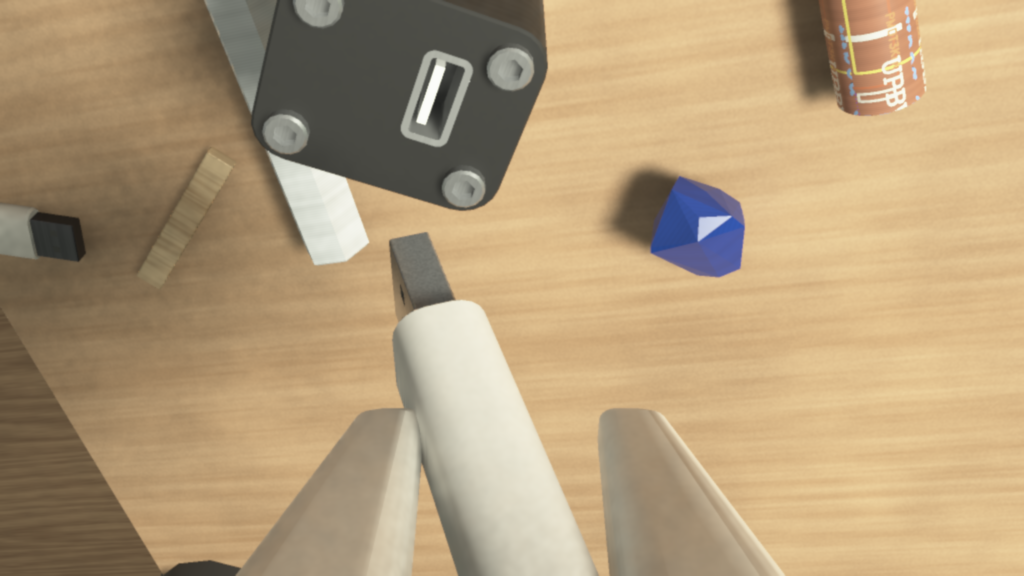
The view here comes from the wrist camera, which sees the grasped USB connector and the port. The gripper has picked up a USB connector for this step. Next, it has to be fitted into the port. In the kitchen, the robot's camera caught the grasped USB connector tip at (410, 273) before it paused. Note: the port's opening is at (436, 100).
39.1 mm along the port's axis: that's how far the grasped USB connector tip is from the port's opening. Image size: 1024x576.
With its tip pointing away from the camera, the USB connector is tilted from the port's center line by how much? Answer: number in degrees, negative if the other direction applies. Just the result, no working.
-3.9
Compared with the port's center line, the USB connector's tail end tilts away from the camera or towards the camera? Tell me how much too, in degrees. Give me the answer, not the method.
away, 3.9 degrees
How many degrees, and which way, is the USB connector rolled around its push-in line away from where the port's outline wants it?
20.0° counterclockwise.
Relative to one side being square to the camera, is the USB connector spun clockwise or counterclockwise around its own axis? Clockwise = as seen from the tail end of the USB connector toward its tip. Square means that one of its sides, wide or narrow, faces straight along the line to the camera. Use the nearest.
clockwise
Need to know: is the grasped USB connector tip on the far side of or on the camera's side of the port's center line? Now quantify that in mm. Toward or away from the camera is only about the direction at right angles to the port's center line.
far side, 1.9 mm
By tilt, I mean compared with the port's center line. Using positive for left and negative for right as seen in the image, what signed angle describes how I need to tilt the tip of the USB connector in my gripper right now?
-19.4°
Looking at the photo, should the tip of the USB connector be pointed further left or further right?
It should be pointed further right.
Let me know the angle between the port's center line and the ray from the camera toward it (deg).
27.3 degrees
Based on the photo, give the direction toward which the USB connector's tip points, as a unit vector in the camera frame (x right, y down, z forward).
[-0.32, -0.67, 0.67]
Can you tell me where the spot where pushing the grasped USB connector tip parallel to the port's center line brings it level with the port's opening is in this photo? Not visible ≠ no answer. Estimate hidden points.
(432, 111)
